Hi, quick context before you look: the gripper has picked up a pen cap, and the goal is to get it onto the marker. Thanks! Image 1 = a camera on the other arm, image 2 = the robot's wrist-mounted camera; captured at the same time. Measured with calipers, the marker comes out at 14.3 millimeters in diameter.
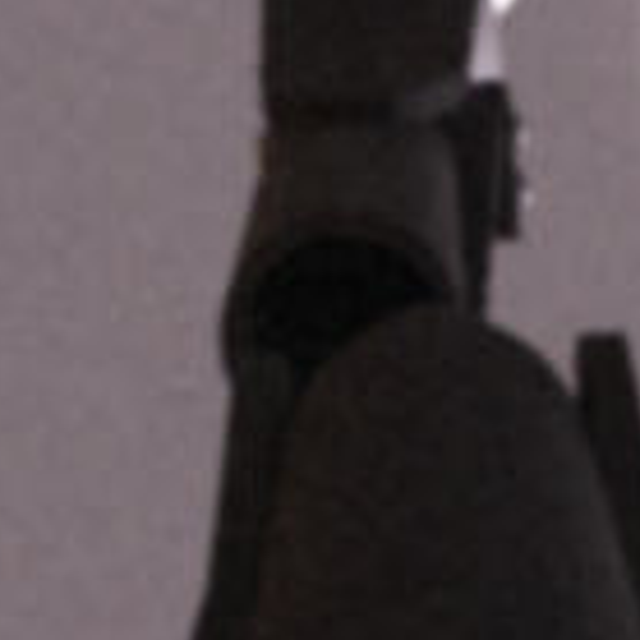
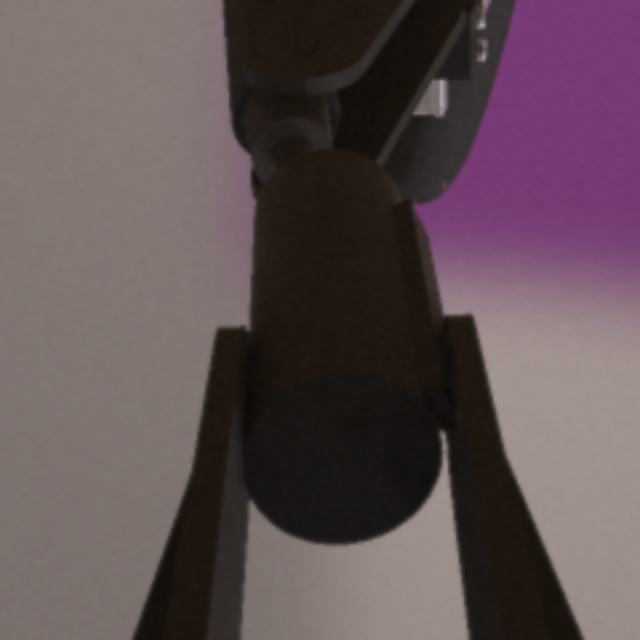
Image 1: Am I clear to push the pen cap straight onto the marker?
No. Swing the pen cap's tail end 4° away from the viewer, pivoting on its leading end. Shift the pen cap 6.8 mm to the right and 3.3 mm toward the viewer. Then slide it straight on.
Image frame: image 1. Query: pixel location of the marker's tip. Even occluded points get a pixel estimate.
(432, 367)
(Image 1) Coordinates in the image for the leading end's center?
(342, 334)
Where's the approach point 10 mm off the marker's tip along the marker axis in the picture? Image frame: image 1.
(430, 331)
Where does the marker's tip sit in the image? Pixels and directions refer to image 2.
(297, 184)
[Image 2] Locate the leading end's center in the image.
(328, 214)
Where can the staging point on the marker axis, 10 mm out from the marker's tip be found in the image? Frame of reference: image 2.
(303, 218)
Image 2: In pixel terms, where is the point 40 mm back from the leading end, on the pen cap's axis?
(341, 426)
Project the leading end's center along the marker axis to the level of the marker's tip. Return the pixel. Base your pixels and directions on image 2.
(312, 139)
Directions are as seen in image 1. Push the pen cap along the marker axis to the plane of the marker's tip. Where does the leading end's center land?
(333, 415)
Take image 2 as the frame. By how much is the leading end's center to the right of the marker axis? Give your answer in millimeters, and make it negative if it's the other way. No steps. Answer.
3.5
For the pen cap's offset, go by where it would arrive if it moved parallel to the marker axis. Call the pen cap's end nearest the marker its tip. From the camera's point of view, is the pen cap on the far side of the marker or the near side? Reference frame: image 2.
The near side
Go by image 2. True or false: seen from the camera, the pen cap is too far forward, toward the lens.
True
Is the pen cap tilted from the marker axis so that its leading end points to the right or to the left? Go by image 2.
right
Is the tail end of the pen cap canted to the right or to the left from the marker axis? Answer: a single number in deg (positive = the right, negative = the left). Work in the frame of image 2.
-4
